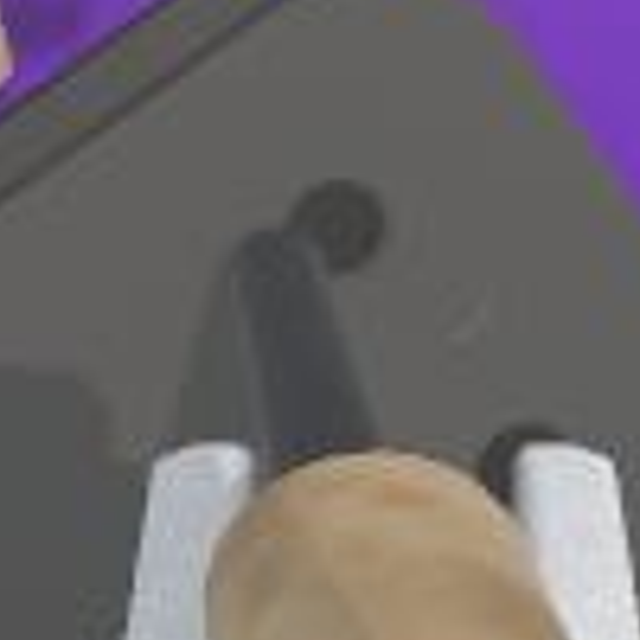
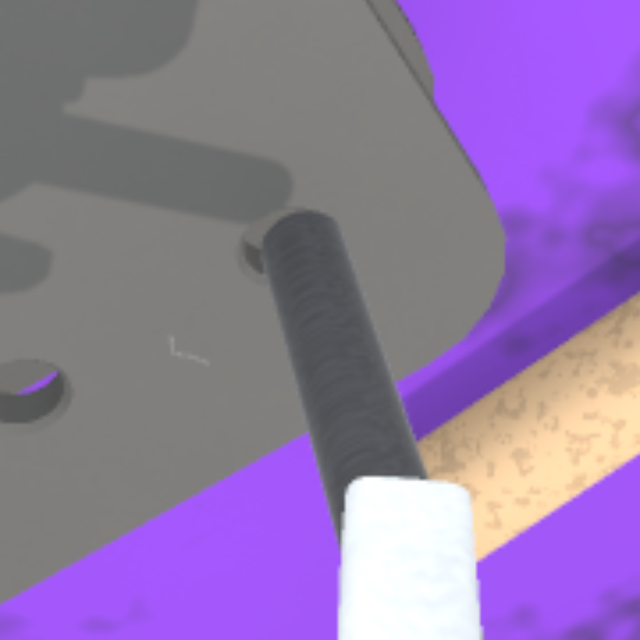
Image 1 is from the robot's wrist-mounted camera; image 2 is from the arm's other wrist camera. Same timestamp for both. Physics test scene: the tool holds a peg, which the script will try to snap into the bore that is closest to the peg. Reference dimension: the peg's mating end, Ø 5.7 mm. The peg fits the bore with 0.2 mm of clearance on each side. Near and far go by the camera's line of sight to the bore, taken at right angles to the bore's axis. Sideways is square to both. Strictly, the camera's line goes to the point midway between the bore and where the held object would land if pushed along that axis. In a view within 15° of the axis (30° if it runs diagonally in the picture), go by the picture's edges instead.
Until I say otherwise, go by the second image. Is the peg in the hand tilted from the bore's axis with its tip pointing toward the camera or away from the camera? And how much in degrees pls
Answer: Away, 3.4 degrees

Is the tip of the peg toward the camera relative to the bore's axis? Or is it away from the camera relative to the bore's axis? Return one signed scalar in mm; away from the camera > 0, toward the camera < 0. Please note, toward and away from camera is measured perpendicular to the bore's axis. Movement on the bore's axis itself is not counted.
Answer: -4.6

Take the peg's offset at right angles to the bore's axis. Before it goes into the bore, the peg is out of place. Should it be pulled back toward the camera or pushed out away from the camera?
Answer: Pushed out

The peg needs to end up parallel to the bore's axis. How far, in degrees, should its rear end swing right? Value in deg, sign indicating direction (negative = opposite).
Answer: -0.8
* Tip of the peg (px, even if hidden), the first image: [275, 267]
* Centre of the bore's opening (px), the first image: [337, 233]
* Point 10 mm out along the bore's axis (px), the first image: [366, 281]
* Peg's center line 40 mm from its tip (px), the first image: [357, 561]
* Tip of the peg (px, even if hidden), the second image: [300, 241]
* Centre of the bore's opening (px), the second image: [286, 248]
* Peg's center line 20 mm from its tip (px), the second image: [365, 450]
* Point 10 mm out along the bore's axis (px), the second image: [312, 345]
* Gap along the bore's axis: 5.1 mm
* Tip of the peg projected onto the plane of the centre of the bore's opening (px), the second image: [287, 195]
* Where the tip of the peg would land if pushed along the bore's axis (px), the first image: [263, 243]
